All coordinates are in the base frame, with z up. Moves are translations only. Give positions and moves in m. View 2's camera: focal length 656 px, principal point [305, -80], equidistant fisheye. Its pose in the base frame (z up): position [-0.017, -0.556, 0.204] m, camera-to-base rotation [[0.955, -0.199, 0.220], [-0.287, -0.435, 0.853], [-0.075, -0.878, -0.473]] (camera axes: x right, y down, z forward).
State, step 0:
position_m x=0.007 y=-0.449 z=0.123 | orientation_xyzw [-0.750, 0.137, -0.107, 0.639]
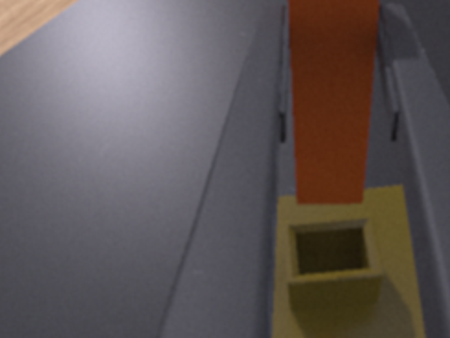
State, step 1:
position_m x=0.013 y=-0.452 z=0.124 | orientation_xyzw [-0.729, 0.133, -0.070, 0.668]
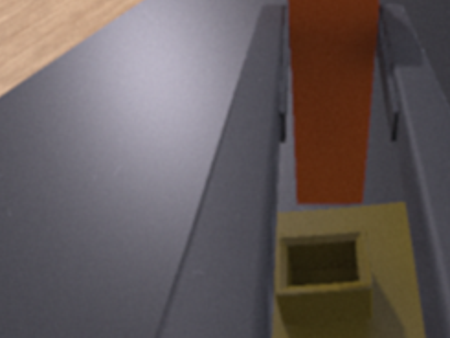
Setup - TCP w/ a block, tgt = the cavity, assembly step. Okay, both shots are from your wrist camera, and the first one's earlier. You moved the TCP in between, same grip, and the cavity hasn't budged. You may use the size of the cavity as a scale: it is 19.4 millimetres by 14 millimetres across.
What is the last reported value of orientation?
[-0.729, 0.133, -0.070, 0.668]

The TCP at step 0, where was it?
x=0.007 y=-0.449 z=0.123

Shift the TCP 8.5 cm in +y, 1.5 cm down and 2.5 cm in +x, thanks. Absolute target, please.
x=0.038 y=-0.367 z=0.109
